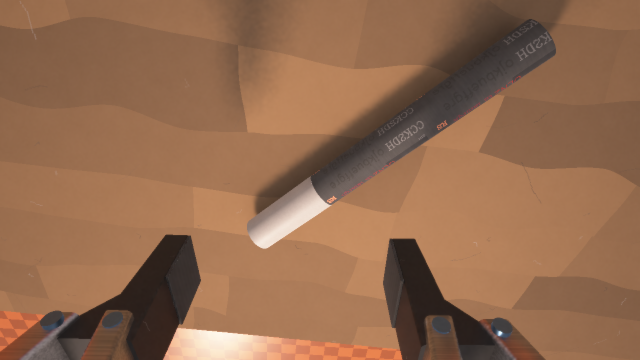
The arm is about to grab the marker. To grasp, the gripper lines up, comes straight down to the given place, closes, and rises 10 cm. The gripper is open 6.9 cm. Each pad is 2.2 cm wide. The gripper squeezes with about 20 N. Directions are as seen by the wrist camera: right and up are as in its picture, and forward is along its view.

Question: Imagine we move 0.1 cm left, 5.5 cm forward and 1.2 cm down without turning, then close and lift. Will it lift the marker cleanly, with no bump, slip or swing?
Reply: No.
